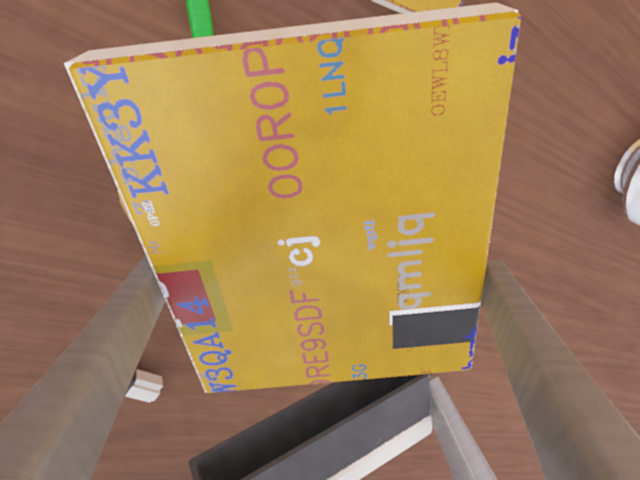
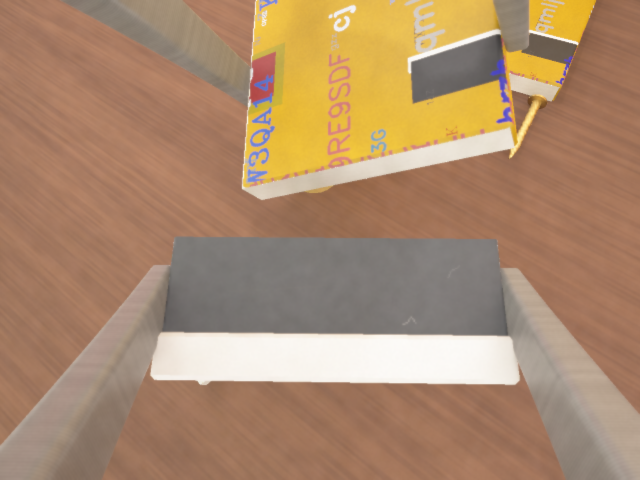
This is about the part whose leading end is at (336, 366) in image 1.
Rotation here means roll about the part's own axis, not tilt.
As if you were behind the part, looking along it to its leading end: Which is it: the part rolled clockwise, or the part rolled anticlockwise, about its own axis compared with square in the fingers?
Anticlockwise

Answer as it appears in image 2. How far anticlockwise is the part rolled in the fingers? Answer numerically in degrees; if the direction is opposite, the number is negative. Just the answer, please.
-2
